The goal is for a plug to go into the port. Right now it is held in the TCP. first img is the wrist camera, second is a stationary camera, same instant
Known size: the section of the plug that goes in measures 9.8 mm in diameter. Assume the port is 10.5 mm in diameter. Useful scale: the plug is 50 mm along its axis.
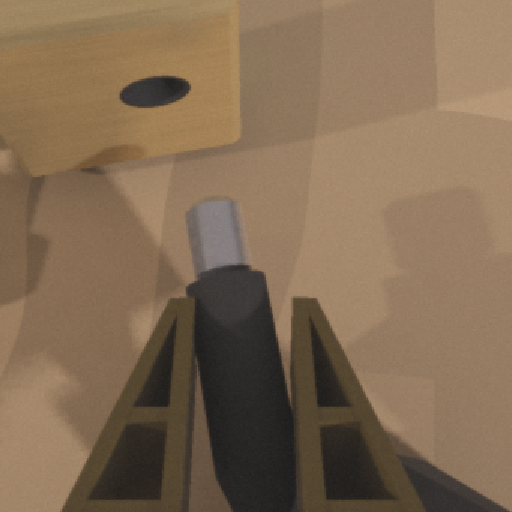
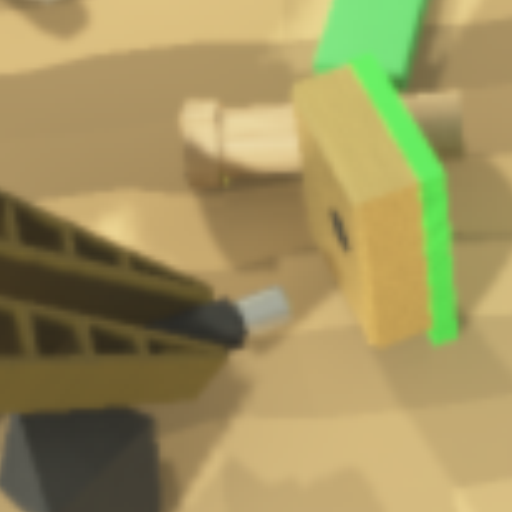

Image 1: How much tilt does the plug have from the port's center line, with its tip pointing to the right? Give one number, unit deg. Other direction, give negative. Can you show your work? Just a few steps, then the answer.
Tip at x=211, y=202
30 mm back along its center line: x=243, y=381
If it were straight, that would be at x=241, y=382
The difference has a component of 1.4 px to the right
At about 6.35 px/mm, that's 1.4 / 6.35 = 0.2 mm
Its rear end leans asin(0.2 / 30) = 0° that way
Final answer: 0

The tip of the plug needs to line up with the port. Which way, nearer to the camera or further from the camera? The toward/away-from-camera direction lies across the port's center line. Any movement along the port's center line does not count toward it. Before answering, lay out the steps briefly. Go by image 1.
Image 1: tip at x=211, y=202, port at x=155, y=92
Image 2: tip at x=288, y=301, port at x=339, y=229
Let g be the gap along the axis, d the offset away from image 1's camera, and s the offset to the right in image 1
s ≈ 6.4 mm
In image 1 it looks 20.2 mm out along the axis: 0.91 g + 0.42 d - 0.01 s = 20.2
In image 2 it looks 12.3 mm across the axis (down is positive): 0.63 d + 0.78 s = 12.3
Solving: g = 16.9 mm, d = 11.6 mm
Final answer: nearer

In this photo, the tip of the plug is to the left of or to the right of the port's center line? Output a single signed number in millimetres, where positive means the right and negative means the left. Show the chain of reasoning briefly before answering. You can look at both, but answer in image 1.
Tip at x=211, y=202, port at x=155, y=92
Gap along the axis ≈ 16.9 mm
Pushed straight in, it lands at x=196, y=113
Its miss has a component of 37.0 px to the right
Scale that way ≈ 5.77 px/mm
Offset = 37.0 / 5.77 = 6.4 mm
Final answer: 6.4
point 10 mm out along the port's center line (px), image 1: x=163, y=147
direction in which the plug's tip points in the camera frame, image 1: [-0.18, -0.88, 0.44]
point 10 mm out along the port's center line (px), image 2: x=301, y=243
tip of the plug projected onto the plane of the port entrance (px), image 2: x=353, y=278

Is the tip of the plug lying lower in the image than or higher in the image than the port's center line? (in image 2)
lower
